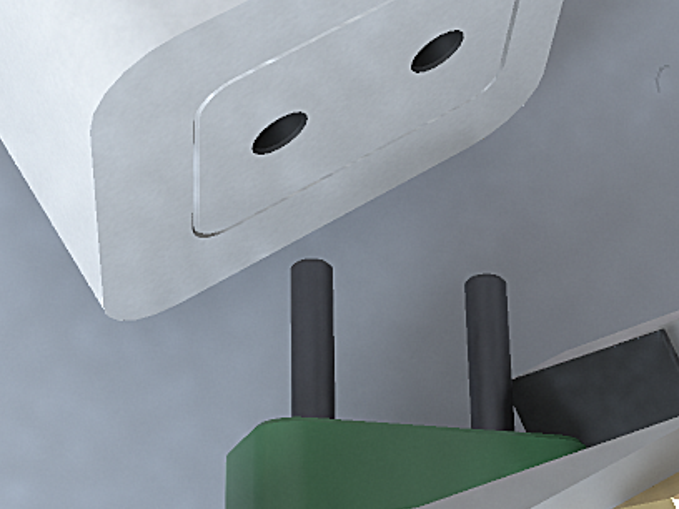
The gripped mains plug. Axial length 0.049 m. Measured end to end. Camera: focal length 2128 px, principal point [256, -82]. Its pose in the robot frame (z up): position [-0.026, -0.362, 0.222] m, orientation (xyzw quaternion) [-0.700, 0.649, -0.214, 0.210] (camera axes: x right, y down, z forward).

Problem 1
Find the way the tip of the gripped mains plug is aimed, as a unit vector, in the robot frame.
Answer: [0.99, 0.07, 0.12]
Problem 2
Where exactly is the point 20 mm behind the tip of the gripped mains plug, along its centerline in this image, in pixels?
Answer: [405, 464]
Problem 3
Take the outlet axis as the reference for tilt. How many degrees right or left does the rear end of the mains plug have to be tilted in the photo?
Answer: 31° right.
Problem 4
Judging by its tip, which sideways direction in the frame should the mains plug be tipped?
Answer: Left
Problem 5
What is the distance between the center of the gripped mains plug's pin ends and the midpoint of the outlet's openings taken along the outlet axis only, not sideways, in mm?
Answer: 13.1 mm
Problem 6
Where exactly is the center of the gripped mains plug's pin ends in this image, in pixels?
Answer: [399, 271]
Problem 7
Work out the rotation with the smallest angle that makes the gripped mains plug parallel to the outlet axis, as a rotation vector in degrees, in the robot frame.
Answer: [-4, 6, 31]
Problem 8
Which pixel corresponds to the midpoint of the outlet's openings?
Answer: [359, 91]
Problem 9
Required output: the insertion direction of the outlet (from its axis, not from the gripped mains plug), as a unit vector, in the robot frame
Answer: [0.82, 0.57, 0.00]
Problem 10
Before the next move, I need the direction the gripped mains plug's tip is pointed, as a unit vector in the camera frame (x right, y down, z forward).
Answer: [0.00, -0.88, 0.47]
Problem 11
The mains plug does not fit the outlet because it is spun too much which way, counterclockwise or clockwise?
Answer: clockwise
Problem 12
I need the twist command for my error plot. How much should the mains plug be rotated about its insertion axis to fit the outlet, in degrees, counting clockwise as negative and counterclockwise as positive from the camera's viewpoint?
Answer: 12°
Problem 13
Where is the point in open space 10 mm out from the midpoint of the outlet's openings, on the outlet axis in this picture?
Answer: [414, 167]
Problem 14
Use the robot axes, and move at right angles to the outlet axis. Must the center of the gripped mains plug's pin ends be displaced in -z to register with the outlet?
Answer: no
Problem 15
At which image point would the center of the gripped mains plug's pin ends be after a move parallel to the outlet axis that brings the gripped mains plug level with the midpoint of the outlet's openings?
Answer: [332, 174]
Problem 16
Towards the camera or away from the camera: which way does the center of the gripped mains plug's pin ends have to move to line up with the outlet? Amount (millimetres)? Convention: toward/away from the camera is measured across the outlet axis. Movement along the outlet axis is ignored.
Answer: towards, 14.0 mm
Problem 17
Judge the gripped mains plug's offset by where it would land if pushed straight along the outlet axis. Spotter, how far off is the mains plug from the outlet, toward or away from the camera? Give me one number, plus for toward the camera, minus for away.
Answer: -14.0 mm
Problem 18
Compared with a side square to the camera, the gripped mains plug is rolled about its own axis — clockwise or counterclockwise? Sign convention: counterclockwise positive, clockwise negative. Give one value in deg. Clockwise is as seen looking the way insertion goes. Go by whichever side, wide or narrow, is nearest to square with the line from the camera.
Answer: -19
